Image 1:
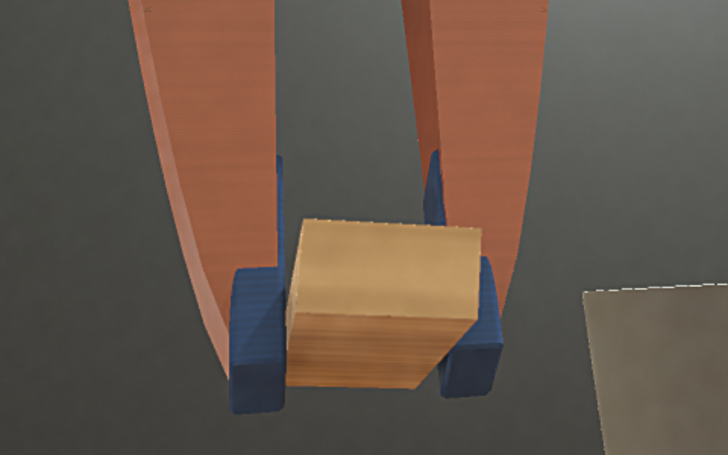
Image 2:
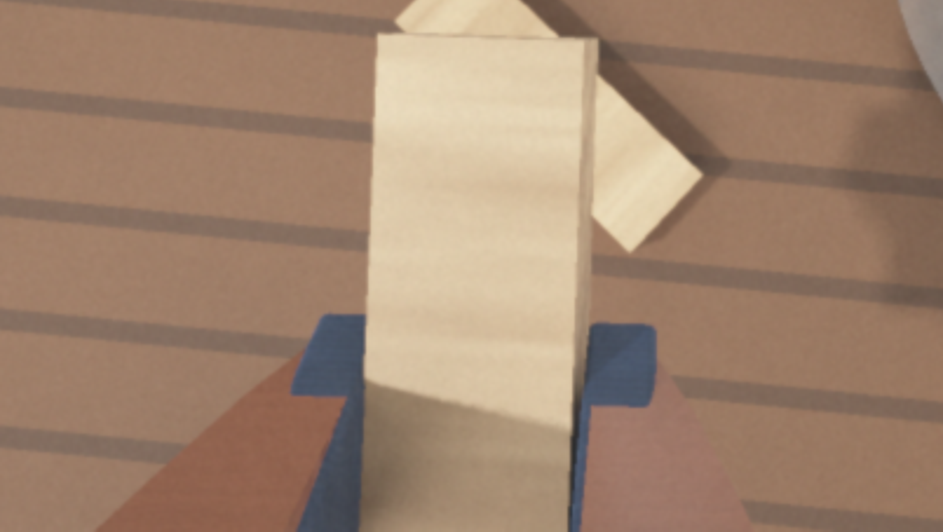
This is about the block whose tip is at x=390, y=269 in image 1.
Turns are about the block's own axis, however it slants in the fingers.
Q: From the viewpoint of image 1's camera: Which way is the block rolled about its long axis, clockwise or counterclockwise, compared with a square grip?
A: Clockwise
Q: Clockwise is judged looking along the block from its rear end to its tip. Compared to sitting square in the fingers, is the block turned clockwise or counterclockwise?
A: Counterclockwise
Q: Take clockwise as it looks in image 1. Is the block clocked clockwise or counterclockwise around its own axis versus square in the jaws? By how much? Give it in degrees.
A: Clockwise, 6 deg
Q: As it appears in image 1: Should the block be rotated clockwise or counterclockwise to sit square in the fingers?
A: Counterclockwise
